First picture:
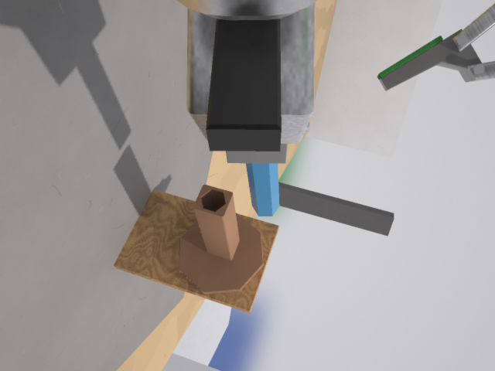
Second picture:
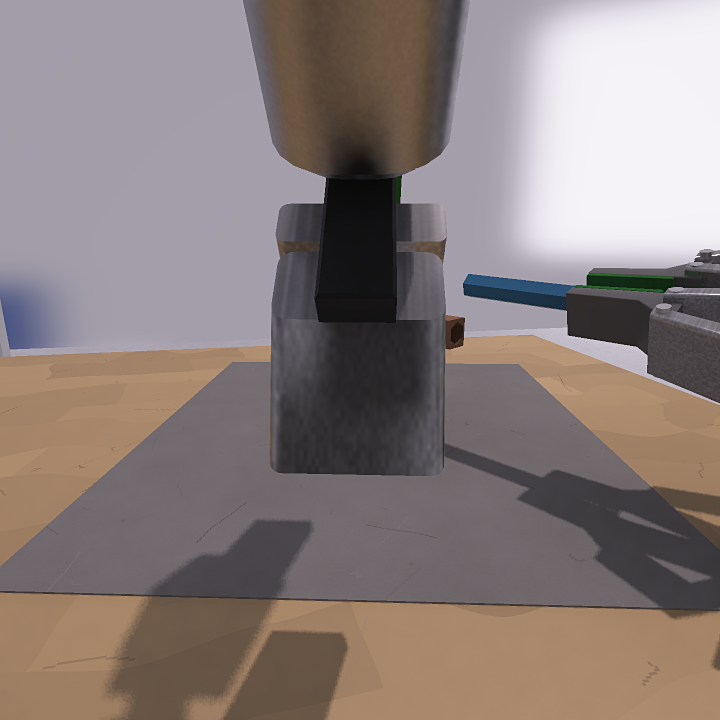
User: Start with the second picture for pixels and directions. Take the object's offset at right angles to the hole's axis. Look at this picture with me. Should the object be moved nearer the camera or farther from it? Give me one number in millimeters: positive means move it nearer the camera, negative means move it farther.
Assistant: -5.9 mm
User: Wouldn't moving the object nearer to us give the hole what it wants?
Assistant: No
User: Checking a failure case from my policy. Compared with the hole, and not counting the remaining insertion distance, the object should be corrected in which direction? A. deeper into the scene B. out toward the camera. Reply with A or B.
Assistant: A
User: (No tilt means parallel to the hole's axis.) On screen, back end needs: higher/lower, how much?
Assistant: Higher, 2°
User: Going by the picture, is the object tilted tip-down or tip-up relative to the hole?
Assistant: tip-up
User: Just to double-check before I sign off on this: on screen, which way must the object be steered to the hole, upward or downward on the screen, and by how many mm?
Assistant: Downward, 25.5 mm
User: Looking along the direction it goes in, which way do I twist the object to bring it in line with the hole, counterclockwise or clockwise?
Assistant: Twist it 17° clockwise.
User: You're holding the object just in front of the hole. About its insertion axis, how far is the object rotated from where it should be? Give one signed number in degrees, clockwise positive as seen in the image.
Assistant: -17°
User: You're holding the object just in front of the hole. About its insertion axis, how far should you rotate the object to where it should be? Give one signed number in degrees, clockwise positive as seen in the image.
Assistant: +17°
